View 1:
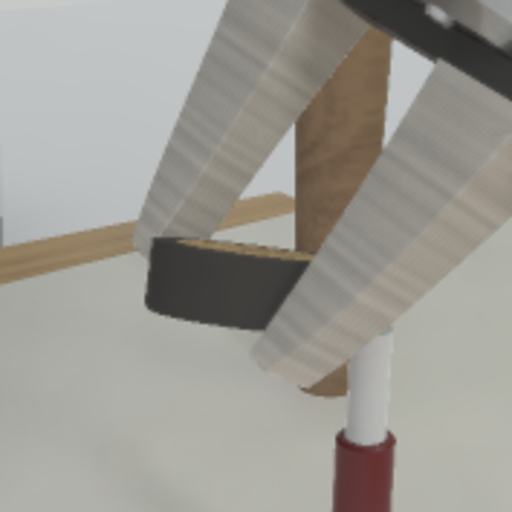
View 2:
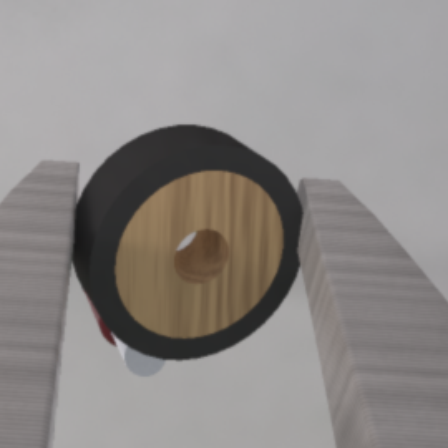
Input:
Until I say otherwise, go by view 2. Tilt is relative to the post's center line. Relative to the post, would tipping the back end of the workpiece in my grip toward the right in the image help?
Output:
No

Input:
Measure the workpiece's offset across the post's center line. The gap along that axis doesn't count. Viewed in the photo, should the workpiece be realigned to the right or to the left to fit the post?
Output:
Left

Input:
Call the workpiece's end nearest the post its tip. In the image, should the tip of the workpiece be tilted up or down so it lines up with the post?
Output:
down

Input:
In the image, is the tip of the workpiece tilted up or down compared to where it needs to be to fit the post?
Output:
up

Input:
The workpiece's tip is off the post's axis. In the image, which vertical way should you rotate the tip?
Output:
Down

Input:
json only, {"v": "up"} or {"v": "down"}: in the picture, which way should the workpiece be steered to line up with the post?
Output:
{"v": "down"}
